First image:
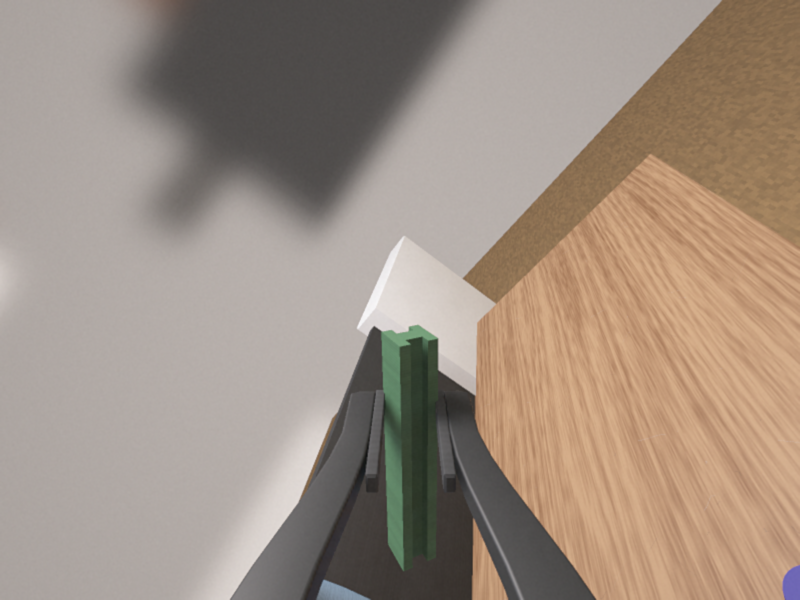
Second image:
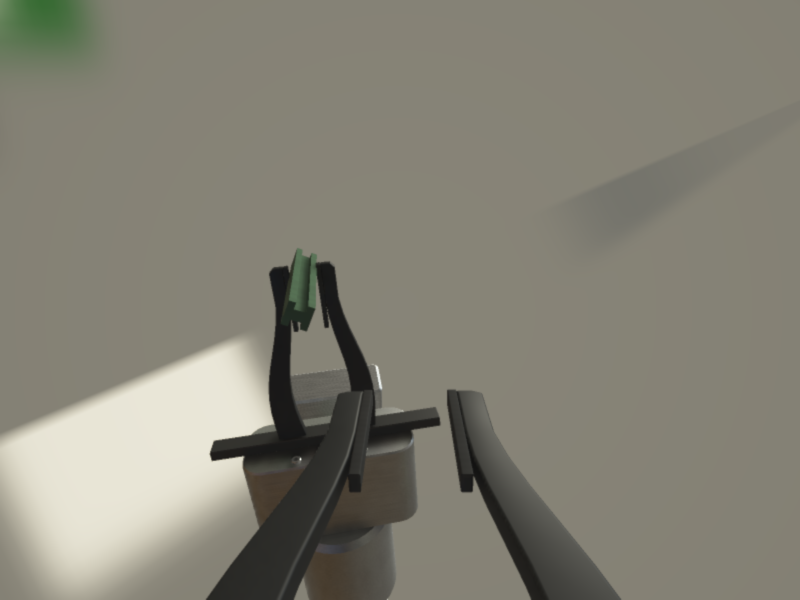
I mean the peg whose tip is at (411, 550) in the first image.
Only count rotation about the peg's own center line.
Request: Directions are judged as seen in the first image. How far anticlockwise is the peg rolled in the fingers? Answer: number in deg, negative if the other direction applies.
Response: 27
